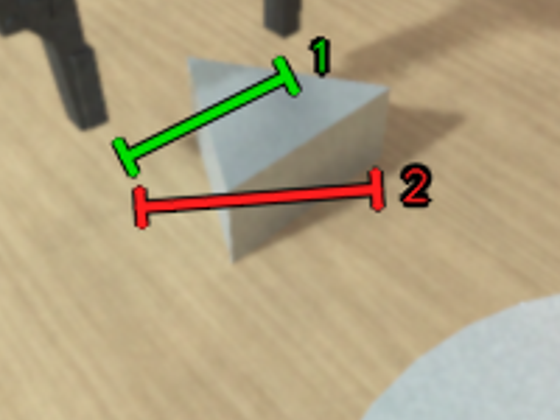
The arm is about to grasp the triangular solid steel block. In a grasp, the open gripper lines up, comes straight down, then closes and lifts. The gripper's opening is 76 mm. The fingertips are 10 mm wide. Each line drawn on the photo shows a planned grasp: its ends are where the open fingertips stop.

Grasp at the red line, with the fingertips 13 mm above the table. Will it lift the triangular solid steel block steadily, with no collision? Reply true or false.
false
